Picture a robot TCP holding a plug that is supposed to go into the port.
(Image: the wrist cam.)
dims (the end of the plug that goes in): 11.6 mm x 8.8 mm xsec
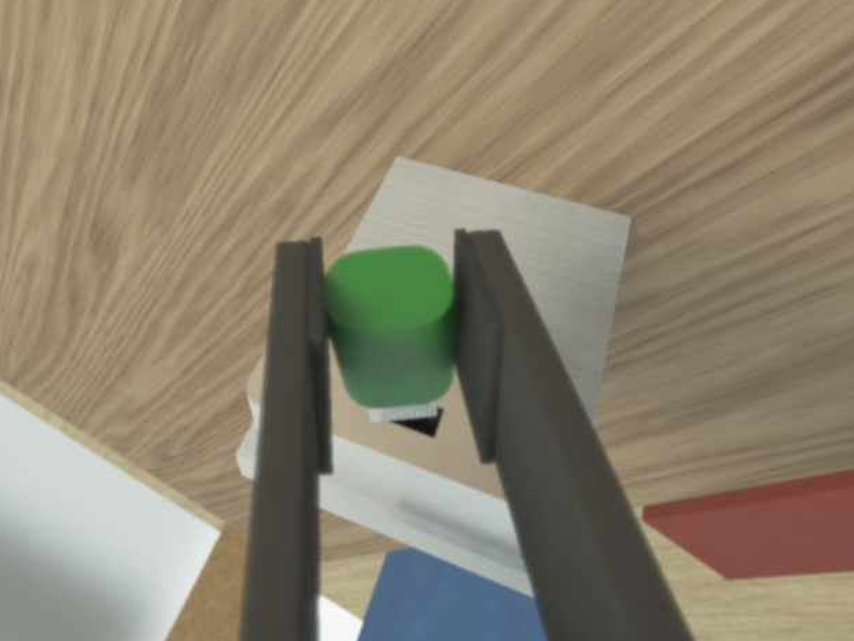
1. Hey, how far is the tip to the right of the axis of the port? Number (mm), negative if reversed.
-2.2
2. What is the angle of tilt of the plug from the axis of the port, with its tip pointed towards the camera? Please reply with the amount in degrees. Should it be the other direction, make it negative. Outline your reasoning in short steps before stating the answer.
Tip at (401, 400)
30 mm back along its center line: (392, 331)
If it were straight, that would be at (407, 299)
The difference has a component of 30.9 px nearer to the camera
At about 5.83 px/mm, that's 30.9 / 5.83 = 5.3 mm
Its tail end leans asin(5.3 / 30) = 10° that way, so its tip points further from the camera
Final answer: -10
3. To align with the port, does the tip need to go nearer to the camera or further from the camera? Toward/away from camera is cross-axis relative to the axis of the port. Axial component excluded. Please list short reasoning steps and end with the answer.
Tip at (401, 400), port at (412, 413)
Gap along the axis ≈ 22.3 mm
Pushed straight in, it lands at (398, 456)
Its miss has a component of 43.7 px nearer to the camera
Scale that way ≈ 4.7 px/mm
Offset = 43.7 / 4.7 = 9.3 mm
Final answer: further
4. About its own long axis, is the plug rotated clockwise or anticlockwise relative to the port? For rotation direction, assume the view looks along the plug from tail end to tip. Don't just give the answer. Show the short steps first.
Across its tip, its midline runs from (368, 403) to (434, 397)
Matched to the port, that would run from (370, 389) to (432, 411)
So it's rolled about 26° anticlockwise
Final answer: anticlockwise
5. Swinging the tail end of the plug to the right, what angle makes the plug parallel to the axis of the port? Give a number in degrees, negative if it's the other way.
3
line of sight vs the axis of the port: 27°
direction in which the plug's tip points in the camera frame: [0.09, 0.57, 0.82]
